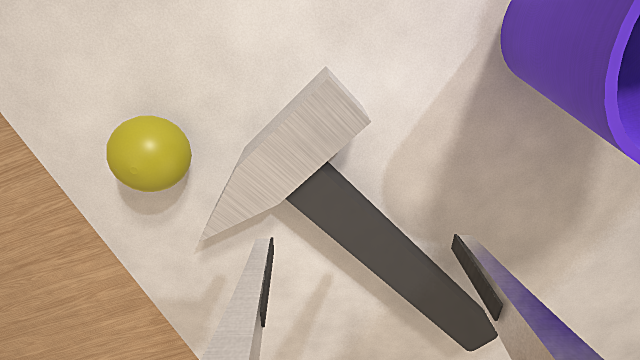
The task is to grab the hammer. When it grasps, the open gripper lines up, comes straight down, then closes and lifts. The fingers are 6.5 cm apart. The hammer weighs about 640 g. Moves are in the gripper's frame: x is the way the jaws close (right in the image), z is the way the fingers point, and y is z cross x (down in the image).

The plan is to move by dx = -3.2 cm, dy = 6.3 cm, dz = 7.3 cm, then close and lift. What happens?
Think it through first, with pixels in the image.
Open fingertips: (237, 253) and (340, 251)
Their height above the table: 1.1 cm
Way in: clear.
Between the pads: nothing. They close 0.8 cm to the side of it.
Answer: The fingers miss it, and close on air.

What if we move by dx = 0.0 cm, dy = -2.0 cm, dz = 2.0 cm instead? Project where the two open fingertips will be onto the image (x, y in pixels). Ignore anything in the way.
(275, 170) and (442, 168)

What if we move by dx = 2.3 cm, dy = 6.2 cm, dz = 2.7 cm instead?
(328, 307) and (453, 304)

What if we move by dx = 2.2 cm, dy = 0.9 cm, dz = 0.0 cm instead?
(333, 262) and (504, 259)

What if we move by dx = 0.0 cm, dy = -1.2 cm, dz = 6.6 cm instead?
(282, 144) and (407, 143)
